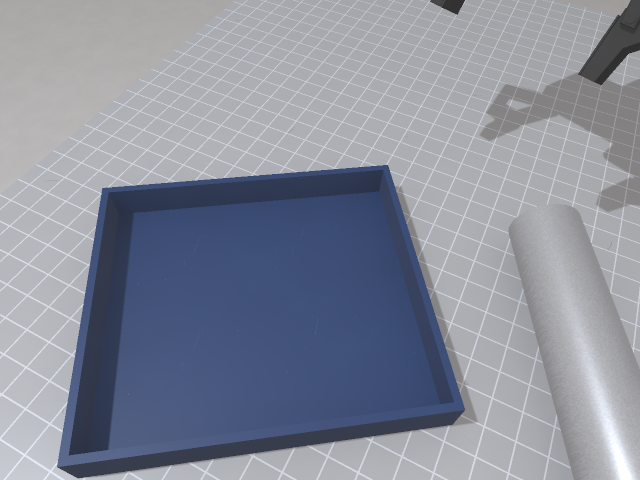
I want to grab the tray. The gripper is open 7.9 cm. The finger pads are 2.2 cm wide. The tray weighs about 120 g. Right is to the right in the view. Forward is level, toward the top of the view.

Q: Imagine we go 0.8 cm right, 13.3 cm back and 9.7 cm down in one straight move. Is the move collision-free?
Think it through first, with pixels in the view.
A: Path of the gripper's tip: [511, 41] to [522, 360]
Height above the table: 10.5 cm to 0.7 cm
After 10.2 cm, a finger hits the steel rod at [593, 281].
Answer: No.
